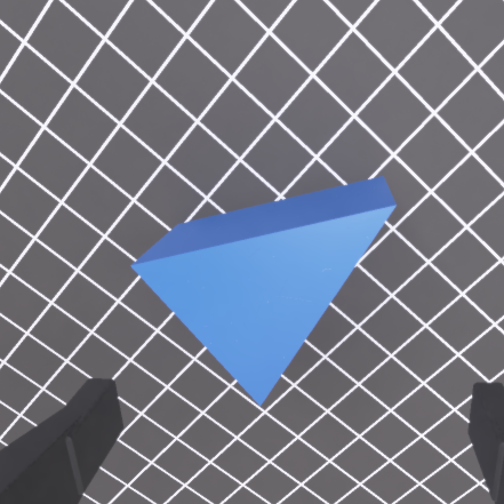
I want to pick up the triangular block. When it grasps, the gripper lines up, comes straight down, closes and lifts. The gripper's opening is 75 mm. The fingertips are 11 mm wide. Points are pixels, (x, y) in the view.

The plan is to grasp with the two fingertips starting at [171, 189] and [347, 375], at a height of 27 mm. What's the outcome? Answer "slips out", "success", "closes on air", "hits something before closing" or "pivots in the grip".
success
